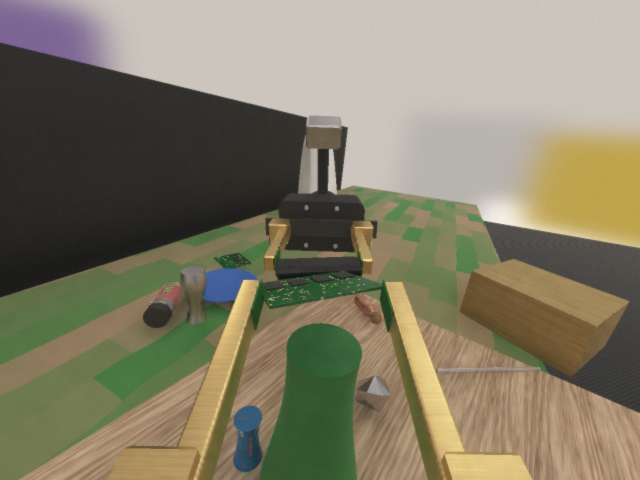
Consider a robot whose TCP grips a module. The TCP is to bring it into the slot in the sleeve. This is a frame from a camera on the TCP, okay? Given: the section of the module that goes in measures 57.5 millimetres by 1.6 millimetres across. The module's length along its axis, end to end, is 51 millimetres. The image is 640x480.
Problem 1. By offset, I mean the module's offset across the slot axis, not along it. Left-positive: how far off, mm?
12.9 mm
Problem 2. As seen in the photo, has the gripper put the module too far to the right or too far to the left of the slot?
It has put it too far to the left.
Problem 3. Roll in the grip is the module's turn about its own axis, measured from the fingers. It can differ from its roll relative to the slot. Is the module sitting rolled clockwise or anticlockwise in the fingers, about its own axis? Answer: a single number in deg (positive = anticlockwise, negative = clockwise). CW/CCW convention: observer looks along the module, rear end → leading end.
+5
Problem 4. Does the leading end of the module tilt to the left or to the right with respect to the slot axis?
left
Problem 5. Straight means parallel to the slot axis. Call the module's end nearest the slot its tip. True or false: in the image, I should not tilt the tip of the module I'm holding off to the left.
True
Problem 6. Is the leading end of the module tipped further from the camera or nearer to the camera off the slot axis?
further
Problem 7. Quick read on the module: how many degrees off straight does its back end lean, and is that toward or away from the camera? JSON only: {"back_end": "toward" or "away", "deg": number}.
{"back_end": "toward", "deg": 14}
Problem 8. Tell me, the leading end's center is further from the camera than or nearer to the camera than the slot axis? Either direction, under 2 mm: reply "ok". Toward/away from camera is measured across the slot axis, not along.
nearer
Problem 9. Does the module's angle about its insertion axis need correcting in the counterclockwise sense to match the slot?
No.
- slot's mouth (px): (320, 275)
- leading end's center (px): (301, 278)
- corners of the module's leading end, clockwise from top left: (256, 283), (341, 271), (342, 273), (257, 285)
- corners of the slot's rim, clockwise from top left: (279, 275), (360, 272), (360, 275), (279, 278)
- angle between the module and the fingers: 35°
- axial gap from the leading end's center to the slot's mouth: 20.6 mm
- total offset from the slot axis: 17.8 mm
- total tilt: 21°
